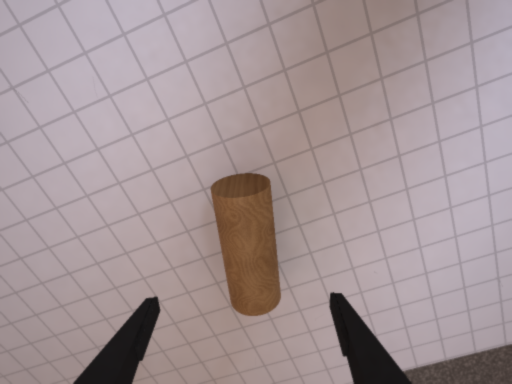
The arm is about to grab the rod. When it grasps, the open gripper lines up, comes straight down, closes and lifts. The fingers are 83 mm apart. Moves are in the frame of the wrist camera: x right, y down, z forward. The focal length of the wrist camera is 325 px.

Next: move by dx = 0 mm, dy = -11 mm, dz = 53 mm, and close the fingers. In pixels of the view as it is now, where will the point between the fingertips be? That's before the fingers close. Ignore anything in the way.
(247, 256)

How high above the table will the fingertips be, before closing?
32 mm

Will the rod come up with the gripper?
No.

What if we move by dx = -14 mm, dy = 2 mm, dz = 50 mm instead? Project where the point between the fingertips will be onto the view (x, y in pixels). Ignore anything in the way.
(224, 278)

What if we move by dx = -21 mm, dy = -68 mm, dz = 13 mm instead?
(204, 163)

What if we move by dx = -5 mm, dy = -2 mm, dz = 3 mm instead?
(233, 294)
